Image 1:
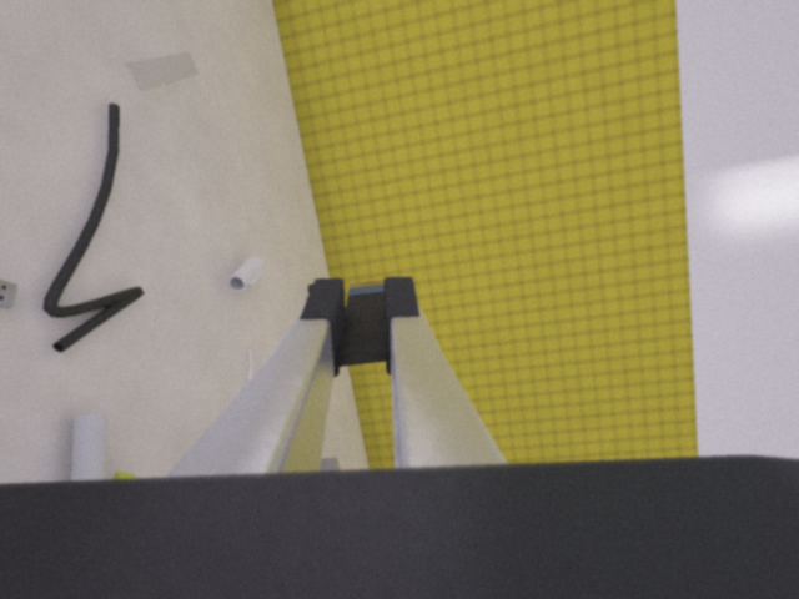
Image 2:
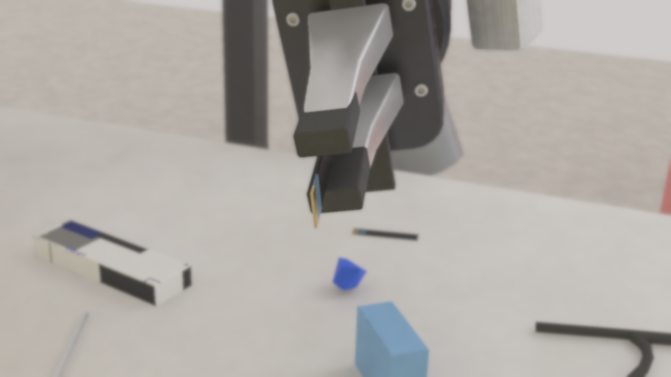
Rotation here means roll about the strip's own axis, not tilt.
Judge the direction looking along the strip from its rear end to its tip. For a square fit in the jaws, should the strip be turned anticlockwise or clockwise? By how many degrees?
6 deg clockwise
